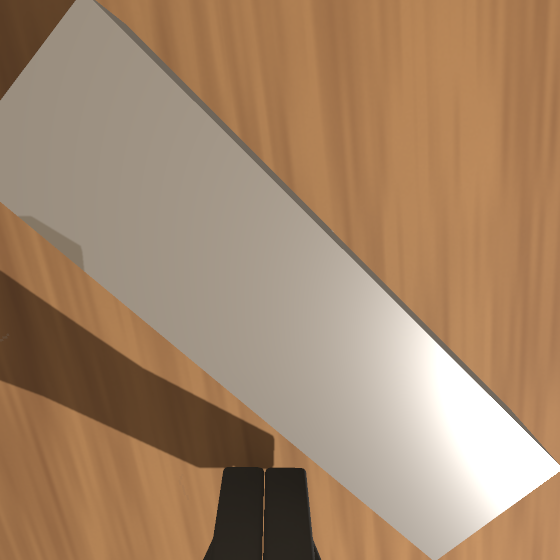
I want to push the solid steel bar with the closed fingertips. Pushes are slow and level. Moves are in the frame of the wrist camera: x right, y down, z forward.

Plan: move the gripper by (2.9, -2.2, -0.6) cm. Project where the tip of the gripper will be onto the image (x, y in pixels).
(386, 401)

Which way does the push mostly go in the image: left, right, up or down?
right

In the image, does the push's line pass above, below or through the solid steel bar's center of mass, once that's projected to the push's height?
Below it

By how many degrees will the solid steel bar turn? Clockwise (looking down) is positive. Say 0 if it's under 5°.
-20
